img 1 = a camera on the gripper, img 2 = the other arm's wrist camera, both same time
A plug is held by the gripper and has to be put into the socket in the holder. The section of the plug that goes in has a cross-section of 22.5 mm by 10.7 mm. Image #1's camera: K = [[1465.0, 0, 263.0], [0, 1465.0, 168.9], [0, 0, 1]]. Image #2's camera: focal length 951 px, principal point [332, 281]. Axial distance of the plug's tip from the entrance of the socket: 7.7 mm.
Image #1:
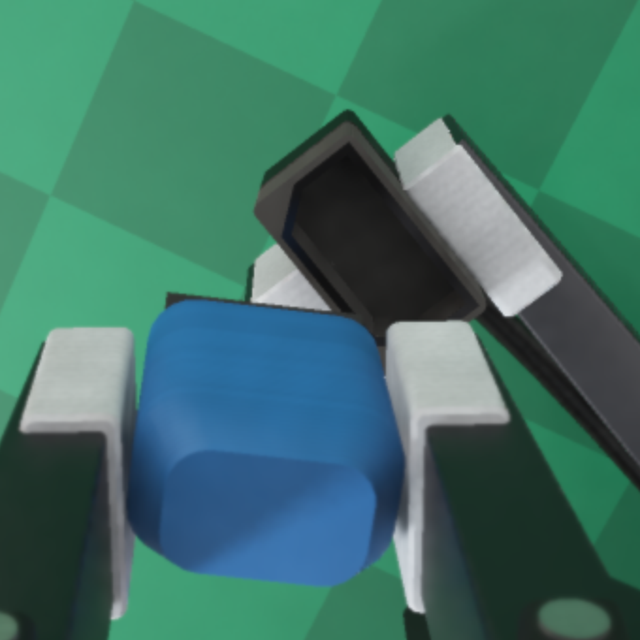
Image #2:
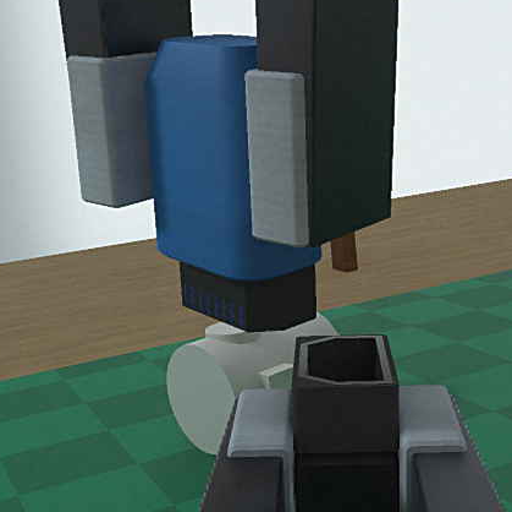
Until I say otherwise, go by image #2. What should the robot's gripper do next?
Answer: Swing the plug's back end 7° farther from the camera, pivoting on its tip. Twist it 44° clockwise, as seen from its back end. Shift the plug 1.5 cm right and 0.2 cm closer to the camera. Then push it straight in.
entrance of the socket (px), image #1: [370, 258]
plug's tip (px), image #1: [258, 345]
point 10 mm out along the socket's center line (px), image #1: [371, 279]
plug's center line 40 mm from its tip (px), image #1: [267, 517]
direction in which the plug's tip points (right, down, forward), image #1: [-0.02, -0.27, 0.96]
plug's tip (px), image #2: [241, 310]
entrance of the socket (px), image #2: [343, 358]
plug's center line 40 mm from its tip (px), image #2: [227, 42]
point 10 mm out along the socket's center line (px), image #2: [342, 295]
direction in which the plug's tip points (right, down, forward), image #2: [0.02, 0.94, 0.33]
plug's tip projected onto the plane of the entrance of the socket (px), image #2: [243, 358]
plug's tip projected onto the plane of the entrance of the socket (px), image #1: [261, 326]
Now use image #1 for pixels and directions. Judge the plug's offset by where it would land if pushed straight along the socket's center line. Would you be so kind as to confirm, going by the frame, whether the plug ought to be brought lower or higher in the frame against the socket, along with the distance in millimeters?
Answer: Higher, 9 mm
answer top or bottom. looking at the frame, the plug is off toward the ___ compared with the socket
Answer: bottom
